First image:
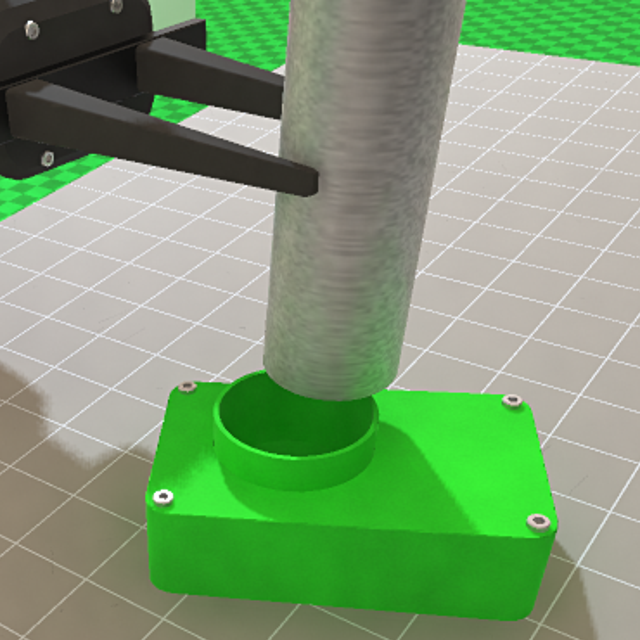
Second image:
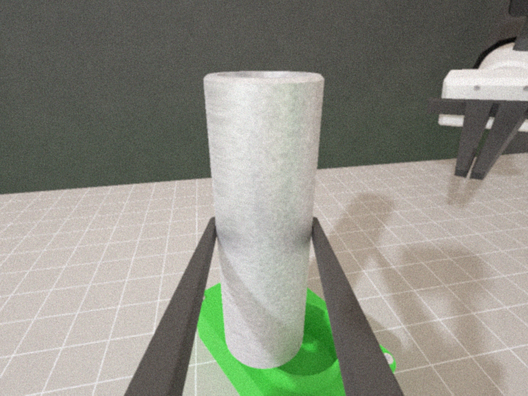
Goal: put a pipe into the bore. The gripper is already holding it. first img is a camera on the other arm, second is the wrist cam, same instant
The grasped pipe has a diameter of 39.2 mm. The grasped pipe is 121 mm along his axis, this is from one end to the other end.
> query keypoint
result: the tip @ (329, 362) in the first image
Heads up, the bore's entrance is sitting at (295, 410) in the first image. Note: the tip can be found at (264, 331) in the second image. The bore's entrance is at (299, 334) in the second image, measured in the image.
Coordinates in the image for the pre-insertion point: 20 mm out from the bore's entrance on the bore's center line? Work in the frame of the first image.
(299, 350)
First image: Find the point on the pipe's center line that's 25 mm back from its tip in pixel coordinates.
(339, 286)
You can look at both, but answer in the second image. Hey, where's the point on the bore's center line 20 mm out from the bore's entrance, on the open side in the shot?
(301, 307)
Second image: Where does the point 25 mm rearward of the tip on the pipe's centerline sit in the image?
(264, 294)
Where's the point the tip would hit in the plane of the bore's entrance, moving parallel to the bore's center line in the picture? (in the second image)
(264, 339)
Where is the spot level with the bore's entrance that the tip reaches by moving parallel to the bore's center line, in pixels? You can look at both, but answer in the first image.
(328, 380)
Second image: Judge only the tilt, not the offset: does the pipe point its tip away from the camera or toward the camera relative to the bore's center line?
Toward
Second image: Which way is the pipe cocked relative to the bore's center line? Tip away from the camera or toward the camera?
Toward
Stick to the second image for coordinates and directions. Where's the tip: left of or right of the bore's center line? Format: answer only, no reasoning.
Left
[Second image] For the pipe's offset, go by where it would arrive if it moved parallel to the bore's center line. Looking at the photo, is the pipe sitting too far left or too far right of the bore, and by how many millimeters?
Too far left, 18 mm
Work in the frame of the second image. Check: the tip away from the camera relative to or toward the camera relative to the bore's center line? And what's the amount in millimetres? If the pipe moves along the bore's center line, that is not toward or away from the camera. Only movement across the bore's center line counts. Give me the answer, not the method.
Toward, 5 mm
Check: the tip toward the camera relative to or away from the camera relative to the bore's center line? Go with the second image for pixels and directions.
Toward
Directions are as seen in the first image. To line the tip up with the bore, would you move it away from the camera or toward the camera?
Toward
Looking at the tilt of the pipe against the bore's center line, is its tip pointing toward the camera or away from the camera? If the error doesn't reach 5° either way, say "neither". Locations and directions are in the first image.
neither
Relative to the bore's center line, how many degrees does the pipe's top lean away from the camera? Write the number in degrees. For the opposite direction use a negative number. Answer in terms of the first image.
-1
